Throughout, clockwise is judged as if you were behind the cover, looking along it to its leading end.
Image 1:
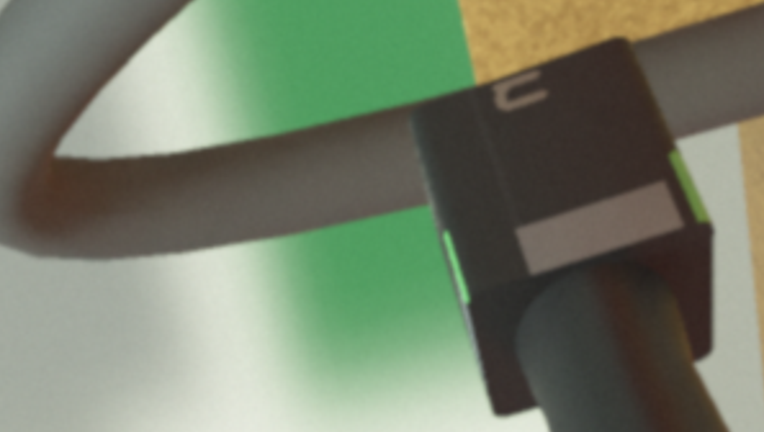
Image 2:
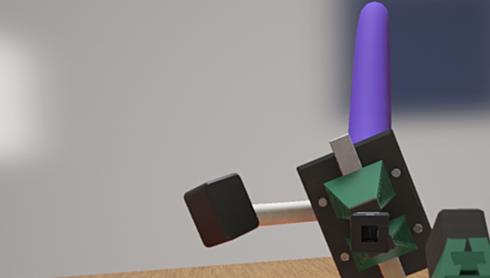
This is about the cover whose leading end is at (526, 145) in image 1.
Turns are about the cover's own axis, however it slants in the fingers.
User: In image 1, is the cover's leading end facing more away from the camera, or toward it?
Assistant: Away

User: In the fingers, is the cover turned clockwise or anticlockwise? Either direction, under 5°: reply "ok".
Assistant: Anticlockwise

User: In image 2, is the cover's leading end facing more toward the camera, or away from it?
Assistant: Toward
